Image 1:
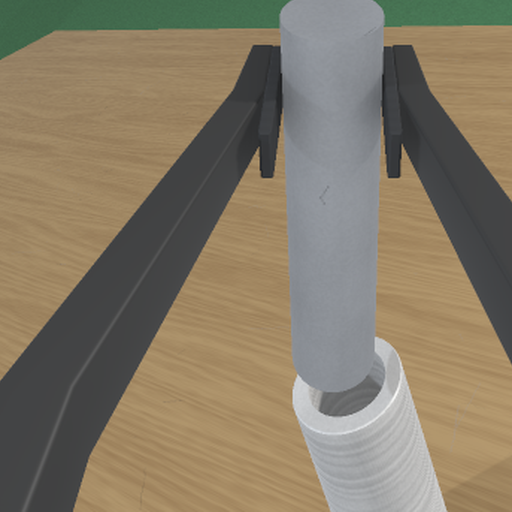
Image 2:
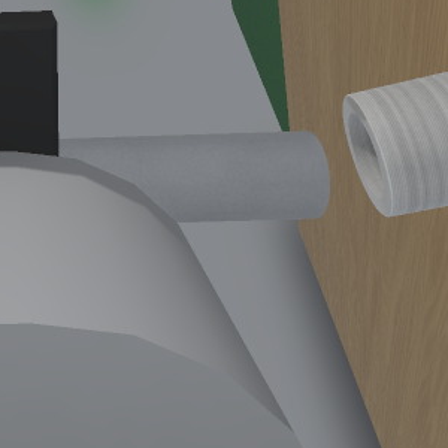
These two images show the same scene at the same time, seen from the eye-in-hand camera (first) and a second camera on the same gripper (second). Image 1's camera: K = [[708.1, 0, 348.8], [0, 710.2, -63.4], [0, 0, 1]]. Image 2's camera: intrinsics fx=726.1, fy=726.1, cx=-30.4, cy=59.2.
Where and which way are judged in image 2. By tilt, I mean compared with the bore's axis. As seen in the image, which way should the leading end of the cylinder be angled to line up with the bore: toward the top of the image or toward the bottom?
top
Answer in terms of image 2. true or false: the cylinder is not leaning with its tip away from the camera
false
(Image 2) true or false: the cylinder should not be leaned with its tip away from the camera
true
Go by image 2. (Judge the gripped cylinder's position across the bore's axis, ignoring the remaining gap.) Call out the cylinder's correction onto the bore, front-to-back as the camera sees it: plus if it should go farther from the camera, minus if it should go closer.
+4.5 mm
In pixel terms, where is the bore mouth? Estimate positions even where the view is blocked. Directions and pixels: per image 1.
(346, 379)
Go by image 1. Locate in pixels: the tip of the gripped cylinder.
(333, 351)
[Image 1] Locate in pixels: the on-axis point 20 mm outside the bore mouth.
(326, 319)
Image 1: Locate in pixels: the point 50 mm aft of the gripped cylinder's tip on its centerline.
(332, 200)
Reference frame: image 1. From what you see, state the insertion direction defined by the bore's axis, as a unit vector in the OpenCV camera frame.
[0.26, 0.94, 0.24]
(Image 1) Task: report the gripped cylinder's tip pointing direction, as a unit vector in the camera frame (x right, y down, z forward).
[-0.01, 0.92, 0.39]
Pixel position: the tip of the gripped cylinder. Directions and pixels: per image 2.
(309, 174)
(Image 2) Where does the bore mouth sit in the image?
(365, 155)
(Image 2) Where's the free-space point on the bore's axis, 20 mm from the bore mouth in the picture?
(280, 172)
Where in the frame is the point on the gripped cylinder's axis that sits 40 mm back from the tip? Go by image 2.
(144, 179)
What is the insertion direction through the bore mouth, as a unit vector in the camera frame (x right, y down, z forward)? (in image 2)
[0.94, -0.26, -0.24]
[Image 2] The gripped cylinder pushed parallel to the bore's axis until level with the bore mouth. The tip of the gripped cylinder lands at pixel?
(372, 161)
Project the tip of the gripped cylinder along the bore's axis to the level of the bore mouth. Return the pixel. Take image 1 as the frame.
(347, 395)
